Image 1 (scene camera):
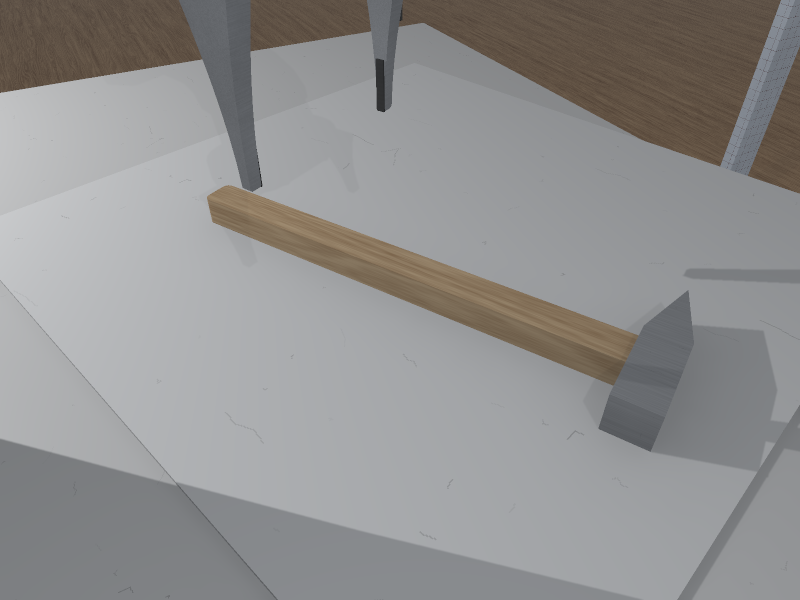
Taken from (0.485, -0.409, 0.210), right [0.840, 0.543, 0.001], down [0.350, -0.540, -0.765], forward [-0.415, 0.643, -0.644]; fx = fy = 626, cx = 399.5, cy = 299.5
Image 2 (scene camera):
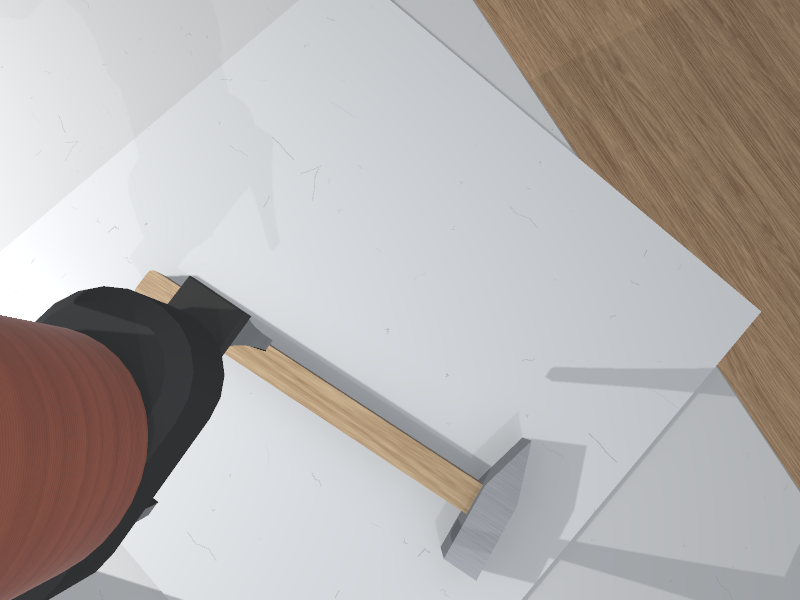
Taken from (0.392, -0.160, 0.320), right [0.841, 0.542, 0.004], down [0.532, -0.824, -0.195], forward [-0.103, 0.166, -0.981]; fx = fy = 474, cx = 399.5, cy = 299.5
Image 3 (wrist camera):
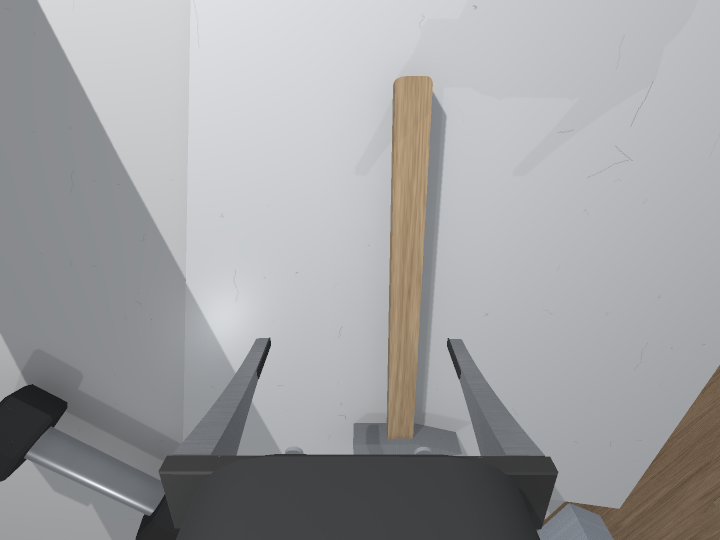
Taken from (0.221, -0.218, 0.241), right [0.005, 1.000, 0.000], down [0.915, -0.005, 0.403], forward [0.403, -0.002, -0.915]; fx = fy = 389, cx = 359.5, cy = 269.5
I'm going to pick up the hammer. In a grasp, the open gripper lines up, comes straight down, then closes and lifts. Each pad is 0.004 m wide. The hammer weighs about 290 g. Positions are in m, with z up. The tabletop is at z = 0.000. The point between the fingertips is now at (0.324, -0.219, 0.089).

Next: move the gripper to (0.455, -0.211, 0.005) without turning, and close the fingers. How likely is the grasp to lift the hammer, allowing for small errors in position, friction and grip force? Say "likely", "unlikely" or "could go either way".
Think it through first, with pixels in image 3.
Open fingertips: (319, 418) and (421, 419)
Their height above the table: 0.005 m
Way in: clear.
The fingers overlap it by 0.011 m from their tips.
Width at the pads: 0.019 m
Once gripped, the pads press on it head-on.
Weight: about 290 g
Center of mass: (397, 421), 0.003 m horizontally from the middle of where it's gripped
The pads can hold that.
Answer: likely
